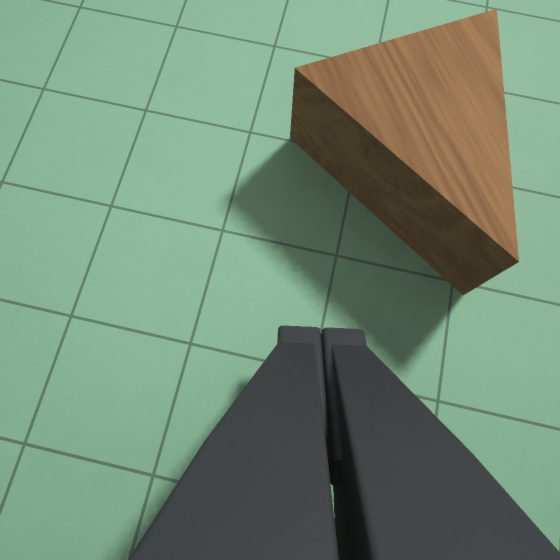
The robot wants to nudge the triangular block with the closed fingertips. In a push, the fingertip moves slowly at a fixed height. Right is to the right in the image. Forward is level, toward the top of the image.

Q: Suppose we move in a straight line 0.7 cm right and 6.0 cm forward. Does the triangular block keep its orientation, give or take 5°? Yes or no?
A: No

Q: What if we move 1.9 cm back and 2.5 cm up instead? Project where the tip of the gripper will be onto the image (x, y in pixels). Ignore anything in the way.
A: [339, 434]

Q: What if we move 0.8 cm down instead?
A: [316, 343]

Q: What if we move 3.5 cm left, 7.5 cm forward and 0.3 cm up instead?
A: [176, 44]

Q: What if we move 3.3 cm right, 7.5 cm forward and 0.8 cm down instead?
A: [428, 79]

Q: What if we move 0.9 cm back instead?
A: [320, 382]

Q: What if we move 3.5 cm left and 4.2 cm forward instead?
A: [171, 165]

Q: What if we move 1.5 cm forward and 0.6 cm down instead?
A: [315, 278]
